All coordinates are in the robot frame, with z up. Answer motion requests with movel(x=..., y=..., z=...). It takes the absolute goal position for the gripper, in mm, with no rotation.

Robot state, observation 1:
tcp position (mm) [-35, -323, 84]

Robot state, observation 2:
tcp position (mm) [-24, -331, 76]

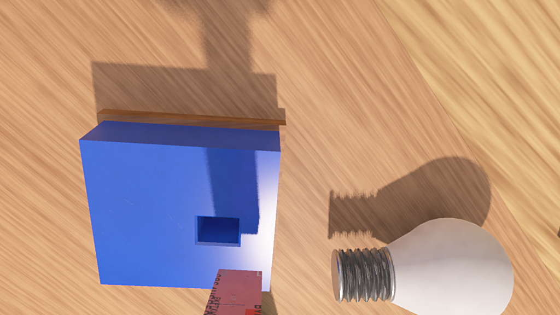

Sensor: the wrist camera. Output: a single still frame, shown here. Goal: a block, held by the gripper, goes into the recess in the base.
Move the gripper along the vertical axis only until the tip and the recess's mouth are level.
movel(x=-24, y=-331, z=56)
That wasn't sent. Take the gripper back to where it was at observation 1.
movel(x=-35, y=-323, z=84)
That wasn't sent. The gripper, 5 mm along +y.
movel(x=-24, y=-326, z=76)
